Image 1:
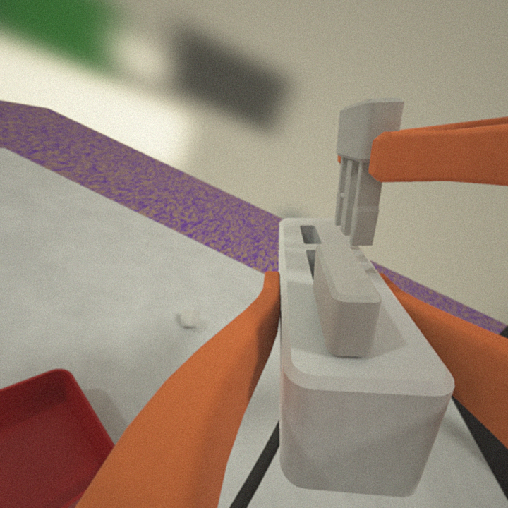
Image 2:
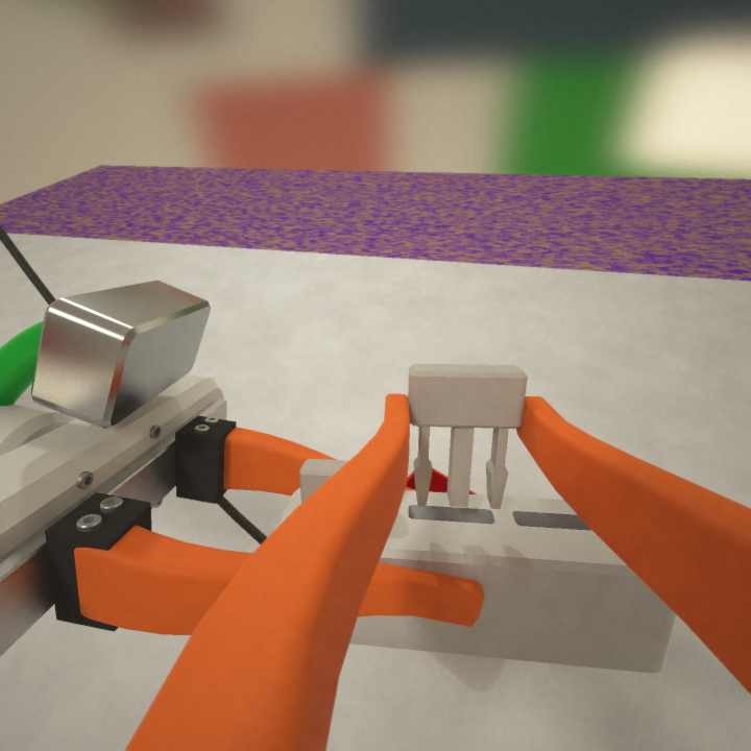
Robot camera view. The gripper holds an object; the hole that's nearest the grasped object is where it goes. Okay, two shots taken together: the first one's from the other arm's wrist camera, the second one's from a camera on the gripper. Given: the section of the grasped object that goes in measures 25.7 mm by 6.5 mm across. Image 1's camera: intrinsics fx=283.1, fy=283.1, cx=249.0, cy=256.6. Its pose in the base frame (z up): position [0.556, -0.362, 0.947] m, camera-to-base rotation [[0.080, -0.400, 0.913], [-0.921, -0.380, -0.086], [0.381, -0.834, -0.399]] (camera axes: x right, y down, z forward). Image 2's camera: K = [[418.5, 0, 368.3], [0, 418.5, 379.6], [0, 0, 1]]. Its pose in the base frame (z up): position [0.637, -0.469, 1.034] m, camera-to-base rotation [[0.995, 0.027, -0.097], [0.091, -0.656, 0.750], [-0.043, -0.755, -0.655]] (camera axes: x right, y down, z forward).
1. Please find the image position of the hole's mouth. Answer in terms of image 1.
(319, 263)
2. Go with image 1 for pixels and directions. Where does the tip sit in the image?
(351, 233)
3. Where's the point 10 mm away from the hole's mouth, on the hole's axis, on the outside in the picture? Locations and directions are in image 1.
(321, 237)
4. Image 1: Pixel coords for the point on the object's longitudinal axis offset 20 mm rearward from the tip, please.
(359, 173)
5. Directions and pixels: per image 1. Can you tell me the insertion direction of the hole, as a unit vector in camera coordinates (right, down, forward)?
[0.02, 0.92, 0.40]
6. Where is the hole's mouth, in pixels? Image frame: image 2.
(450, 514)
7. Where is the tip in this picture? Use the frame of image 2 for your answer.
(457, 500)
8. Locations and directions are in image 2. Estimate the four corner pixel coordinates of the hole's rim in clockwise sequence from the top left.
(408, 504), (491, 509), (496, 524), (408, 518)
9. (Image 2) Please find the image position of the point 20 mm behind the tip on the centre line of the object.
(461, 437)
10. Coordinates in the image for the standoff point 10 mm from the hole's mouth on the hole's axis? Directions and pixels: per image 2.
(452, 486)
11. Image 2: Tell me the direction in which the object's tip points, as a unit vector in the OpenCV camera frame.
[0.00, 0.96, 0.30]
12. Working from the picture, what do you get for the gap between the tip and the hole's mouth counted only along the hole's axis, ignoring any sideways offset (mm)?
11.4
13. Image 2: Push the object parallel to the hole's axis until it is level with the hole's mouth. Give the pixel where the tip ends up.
(454, 534)
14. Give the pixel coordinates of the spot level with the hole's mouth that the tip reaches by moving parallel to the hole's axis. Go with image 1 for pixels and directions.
(347, 263)
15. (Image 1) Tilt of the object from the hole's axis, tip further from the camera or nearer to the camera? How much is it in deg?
0.0°
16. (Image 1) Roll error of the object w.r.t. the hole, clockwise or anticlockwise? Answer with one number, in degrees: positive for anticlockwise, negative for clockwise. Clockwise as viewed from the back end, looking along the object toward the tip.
2.5
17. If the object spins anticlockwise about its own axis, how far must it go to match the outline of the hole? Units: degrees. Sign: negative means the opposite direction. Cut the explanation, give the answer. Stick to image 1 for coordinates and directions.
-2.5
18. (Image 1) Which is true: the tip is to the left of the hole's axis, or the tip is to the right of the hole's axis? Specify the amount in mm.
9.8 mm right
